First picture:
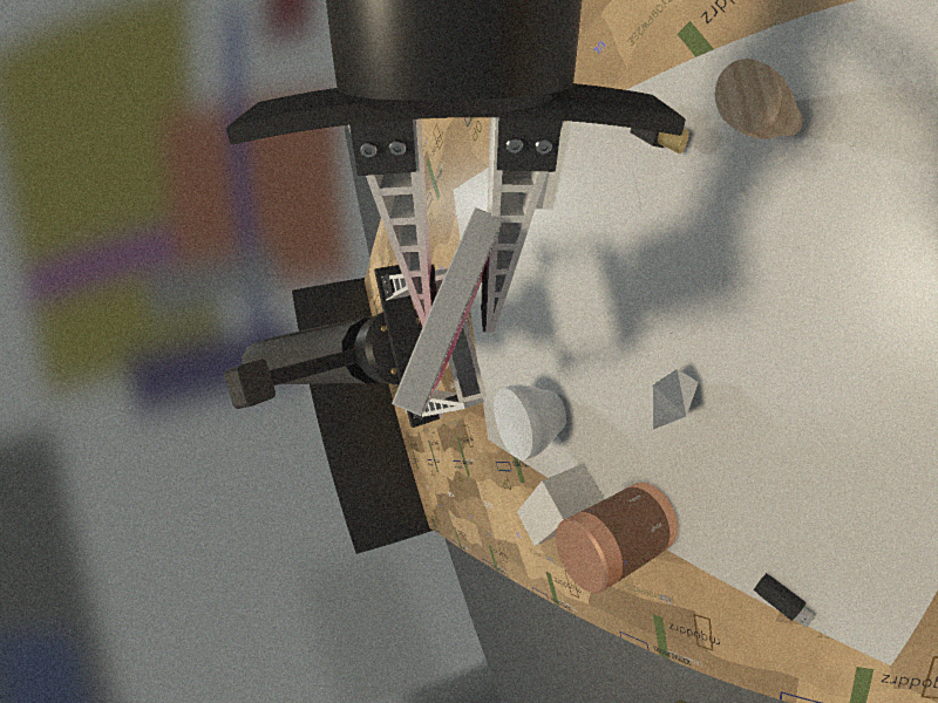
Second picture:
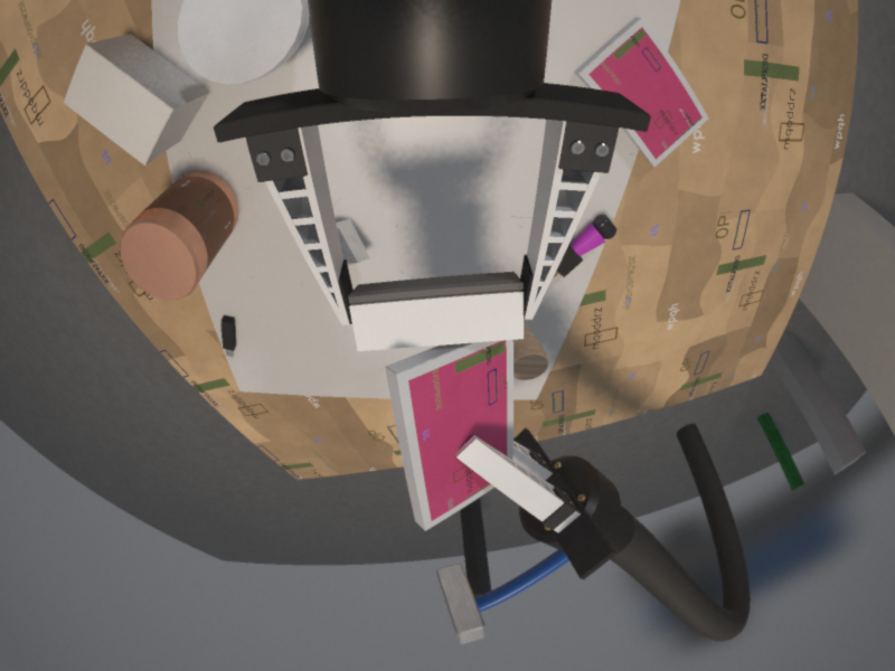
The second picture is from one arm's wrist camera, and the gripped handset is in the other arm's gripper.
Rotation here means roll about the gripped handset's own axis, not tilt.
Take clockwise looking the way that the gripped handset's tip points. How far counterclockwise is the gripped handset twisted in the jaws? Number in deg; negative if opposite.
-24

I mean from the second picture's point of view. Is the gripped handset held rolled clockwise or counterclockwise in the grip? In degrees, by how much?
Counterclockwise, 24°
